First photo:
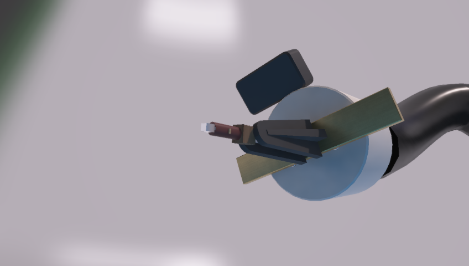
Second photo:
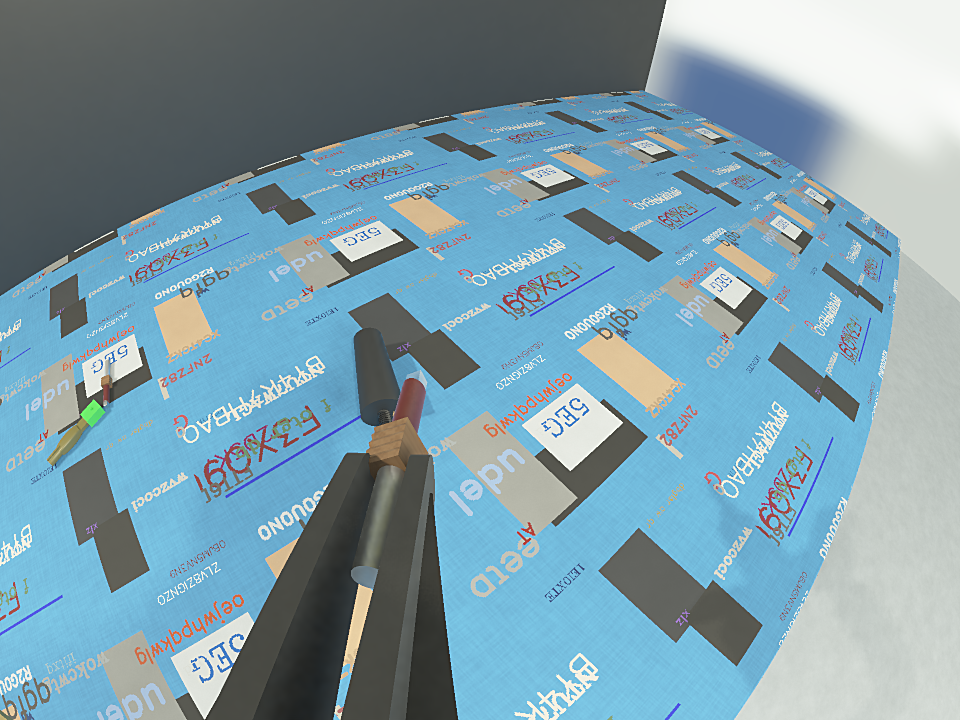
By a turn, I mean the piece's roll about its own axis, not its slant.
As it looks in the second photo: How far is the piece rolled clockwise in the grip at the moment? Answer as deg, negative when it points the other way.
-21

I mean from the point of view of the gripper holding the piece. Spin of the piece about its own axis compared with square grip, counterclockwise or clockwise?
Counterclockwise
